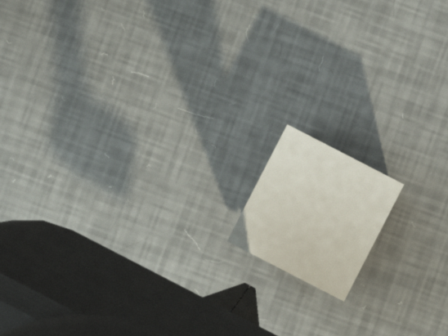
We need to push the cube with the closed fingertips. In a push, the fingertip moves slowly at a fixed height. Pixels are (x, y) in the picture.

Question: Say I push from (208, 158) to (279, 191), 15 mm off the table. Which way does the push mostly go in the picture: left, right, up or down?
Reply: right

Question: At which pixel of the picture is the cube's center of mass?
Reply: (316, 209)

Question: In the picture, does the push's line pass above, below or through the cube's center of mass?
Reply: Through it

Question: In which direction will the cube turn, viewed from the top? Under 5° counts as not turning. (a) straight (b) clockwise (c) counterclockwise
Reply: a
